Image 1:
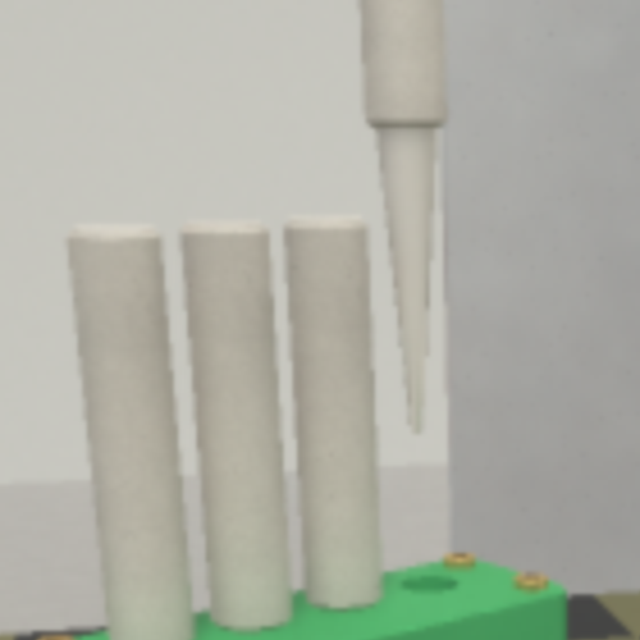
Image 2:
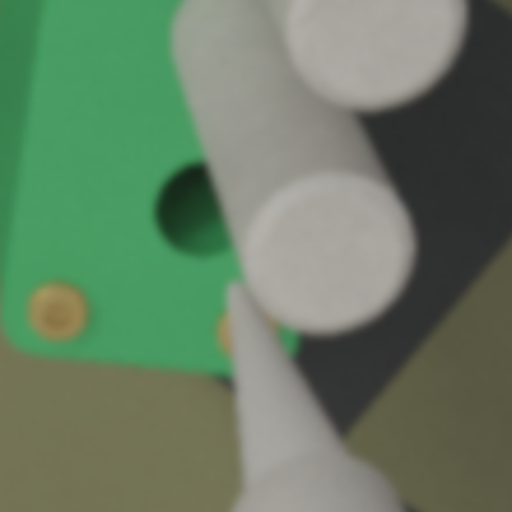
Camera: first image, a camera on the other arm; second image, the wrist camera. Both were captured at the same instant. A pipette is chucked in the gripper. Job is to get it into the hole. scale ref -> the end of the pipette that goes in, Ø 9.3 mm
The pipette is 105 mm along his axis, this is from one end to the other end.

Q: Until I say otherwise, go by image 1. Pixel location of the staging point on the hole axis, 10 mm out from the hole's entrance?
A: (427,525)
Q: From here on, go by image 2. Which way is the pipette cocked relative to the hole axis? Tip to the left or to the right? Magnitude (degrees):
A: 0 degrees
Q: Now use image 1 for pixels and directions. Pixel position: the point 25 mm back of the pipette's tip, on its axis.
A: (411,271)
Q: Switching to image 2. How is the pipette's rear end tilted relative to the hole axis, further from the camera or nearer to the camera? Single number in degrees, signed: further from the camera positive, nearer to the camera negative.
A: 0
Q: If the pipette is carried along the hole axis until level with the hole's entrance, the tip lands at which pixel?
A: (207,193)
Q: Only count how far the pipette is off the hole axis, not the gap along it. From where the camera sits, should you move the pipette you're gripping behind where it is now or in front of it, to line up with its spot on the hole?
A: Behind
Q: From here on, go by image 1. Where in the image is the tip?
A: (416,432)
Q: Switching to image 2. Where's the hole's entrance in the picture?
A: (205,209)
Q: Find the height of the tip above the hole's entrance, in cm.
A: 2.56
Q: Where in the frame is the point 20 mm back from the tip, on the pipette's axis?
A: (267,382)
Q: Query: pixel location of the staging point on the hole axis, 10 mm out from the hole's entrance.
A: (216,245)
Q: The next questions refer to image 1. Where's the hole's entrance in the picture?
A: (429,584)
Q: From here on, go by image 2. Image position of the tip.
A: (238,291)
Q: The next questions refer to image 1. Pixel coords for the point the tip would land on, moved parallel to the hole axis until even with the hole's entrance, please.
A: (421,585)
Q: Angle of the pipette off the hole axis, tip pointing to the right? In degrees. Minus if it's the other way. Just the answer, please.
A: 0
